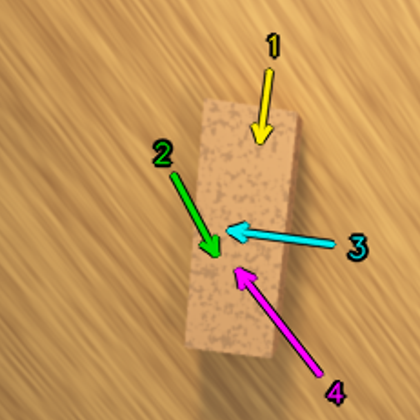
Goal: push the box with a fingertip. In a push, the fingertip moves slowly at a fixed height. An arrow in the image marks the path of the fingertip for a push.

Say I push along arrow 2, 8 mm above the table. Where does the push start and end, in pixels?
From [173, 175] to [215, 253]

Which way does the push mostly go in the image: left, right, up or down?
down

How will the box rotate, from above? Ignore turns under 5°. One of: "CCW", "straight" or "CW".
CCW
